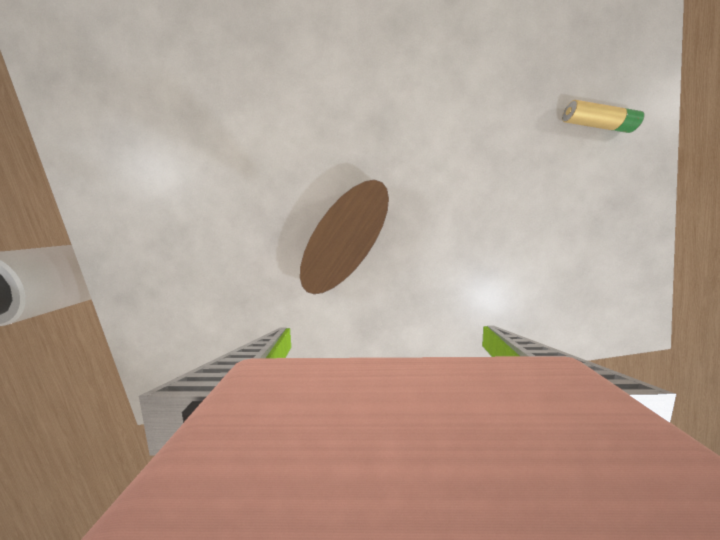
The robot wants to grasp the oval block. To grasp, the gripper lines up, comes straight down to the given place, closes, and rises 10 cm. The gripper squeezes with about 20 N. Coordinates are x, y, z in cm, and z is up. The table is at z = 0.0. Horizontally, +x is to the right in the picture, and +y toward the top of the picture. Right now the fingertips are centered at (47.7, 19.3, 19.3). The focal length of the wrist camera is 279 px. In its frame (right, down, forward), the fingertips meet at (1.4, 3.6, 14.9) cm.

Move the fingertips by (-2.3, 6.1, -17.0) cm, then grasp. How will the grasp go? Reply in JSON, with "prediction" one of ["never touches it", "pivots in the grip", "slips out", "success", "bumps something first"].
{"prediction": "success"}

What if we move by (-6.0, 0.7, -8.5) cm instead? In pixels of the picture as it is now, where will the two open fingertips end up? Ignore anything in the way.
(246, 285) and (367, 283)

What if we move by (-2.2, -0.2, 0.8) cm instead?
(243, 347) and (444, 346)

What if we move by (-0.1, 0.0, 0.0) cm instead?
(288, 337) and (480, 335)

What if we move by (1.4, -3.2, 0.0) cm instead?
(319, 391) and (503, 390)
